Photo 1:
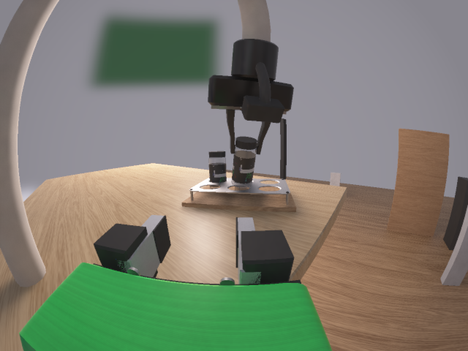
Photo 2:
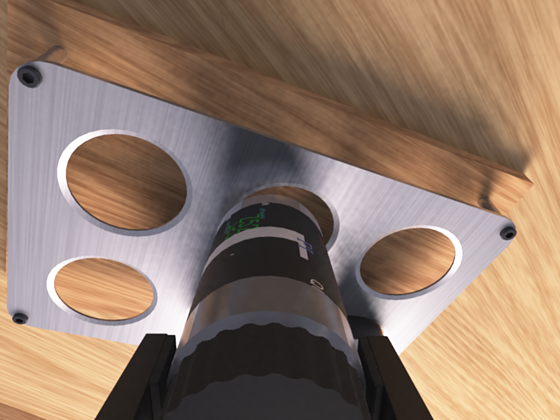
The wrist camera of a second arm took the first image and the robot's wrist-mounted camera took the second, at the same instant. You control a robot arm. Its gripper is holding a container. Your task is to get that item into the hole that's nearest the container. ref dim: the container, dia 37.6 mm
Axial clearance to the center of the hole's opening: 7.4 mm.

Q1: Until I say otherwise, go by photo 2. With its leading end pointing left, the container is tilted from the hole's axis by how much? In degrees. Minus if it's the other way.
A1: -1
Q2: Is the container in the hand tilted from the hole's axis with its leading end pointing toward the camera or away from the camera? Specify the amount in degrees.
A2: away, 19 degrees
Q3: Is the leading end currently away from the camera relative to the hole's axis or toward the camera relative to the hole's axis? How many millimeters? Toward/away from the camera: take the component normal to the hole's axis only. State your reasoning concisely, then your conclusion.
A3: Photo 2: leading end at (269, 243), hole at (281, 230)
Photo 1: leading end at (241, 183), hole at (238, 187)
Let g be the gap along the axis, d the offset away from photo 2's camera, and s the offset to the right in photo 2
s ≈ -4.9 mm
In photo 2 it looks 4.0 mm out along the axis: 0.66 g + 0.75 d + 0.02 s = 4.0
In photo 1 it looks 7.2 mm out along the axis: 0.97 g + 0.23 d - 0.06 s = 7.2
Solving: g = 7.4 mm, d = -1.0 mm
=> toward, 1.0 mm
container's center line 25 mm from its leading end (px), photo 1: (243, 171)
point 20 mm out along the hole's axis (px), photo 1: (238, 176)
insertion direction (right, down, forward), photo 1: [0.02, 0.98, 0.18]
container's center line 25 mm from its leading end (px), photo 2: (268, 277)
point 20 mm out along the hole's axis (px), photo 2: (285, 270)
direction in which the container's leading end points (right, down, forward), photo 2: [-0.01, -0.33, 0.94]
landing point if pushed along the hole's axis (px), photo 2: (268, 229)
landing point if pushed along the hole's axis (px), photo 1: (241, 187)
